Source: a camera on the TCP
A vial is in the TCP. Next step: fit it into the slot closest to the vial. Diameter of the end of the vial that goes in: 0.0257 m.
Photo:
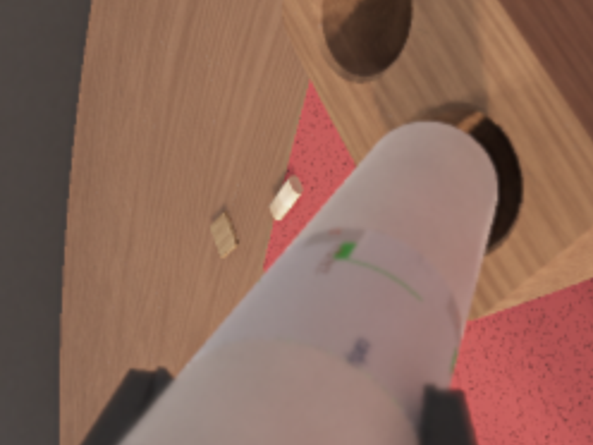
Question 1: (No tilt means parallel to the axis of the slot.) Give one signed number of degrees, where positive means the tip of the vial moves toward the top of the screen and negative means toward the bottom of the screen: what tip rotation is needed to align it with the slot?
-15
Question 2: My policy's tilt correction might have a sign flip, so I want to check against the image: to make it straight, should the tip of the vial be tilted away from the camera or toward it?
The tip should be tilted toward the camera.
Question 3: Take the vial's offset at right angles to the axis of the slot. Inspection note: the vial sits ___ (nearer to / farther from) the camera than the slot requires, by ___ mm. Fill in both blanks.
Farther from, 1.0 mm
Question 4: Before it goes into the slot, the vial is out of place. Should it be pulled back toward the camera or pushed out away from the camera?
Pulled back
